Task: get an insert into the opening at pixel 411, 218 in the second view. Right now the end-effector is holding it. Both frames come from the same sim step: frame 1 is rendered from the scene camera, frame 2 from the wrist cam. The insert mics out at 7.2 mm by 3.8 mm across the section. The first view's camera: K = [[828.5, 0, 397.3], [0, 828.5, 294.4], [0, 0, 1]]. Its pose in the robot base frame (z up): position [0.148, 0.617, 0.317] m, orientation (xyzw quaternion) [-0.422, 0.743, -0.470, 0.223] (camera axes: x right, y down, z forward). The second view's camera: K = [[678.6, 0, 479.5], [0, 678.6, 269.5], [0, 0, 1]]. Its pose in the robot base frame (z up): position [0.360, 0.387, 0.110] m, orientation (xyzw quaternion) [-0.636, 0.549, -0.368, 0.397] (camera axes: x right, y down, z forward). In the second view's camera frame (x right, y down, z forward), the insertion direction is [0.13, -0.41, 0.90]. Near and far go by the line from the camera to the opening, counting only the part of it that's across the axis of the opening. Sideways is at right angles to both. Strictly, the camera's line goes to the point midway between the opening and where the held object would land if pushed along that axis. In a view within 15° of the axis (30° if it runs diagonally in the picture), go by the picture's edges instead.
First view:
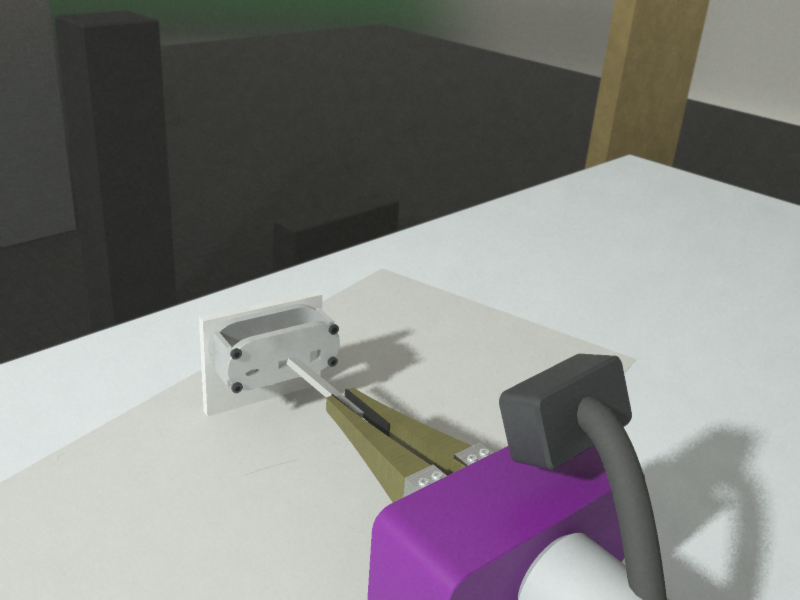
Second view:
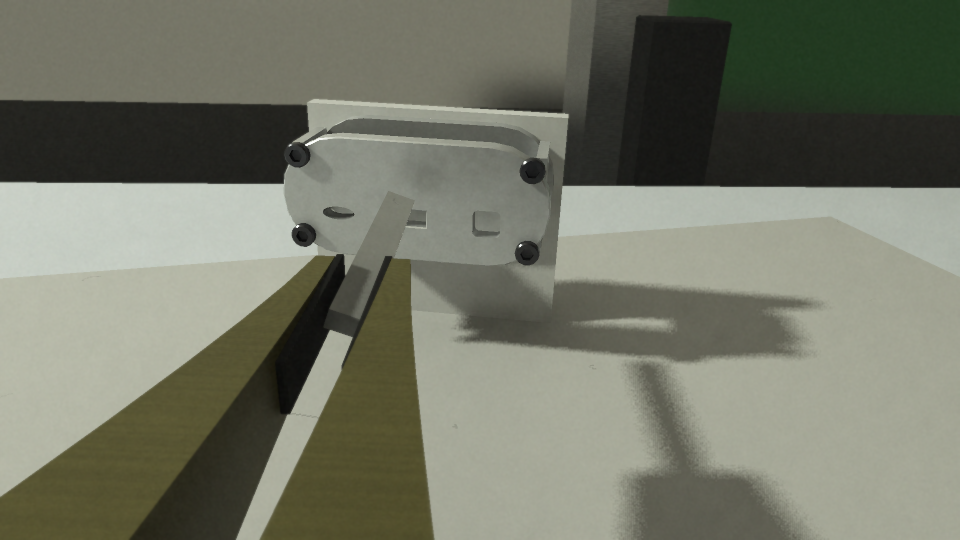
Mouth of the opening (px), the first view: [284, 363]
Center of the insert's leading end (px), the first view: [292, 361]
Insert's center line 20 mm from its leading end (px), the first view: [310, 376]
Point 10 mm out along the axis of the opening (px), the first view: [292, 371]
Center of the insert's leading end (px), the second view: [399, 202]
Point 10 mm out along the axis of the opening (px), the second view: [403, 231]
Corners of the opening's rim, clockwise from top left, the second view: [397, 209], [425, 211], [425, 227], [397, 225]
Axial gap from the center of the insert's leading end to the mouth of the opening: 11 mm
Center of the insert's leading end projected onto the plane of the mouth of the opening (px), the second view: [409, 189]
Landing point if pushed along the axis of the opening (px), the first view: [284, 352]
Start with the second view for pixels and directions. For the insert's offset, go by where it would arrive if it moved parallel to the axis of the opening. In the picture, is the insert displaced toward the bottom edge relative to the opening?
No
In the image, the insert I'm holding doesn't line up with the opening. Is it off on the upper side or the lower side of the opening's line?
upper
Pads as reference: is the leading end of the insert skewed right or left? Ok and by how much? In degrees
0°
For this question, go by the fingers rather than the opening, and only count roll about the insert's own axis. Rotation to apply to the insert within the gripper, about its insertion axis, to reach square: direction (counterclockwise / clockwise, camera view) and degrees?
counterclockwise, 19°
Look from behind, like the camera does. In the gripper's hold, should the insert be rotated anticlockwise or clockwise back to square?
It should be rotated anticlockwise by 19 degrees.
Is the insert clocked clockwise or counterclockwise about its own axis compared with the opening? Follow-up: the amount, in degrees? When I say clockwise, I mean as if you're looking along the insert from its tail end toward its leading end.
19° clockwise
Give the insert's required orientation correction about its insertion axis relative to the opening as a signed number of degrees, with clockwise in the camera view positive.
-19°
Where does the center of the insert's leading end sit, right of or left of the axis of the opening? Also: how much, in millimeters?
0 mm
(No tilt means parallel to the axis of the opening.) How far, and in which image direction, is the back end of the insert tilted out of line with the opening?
6° to the right
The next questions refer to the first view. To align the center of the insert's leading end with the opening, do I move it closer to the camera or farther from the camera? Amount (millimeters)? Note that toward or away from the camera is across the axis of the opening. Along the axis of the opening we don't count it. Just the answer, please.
7 mm farther
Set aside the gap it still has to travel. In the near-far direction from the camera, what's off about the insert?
It's too near the camera.
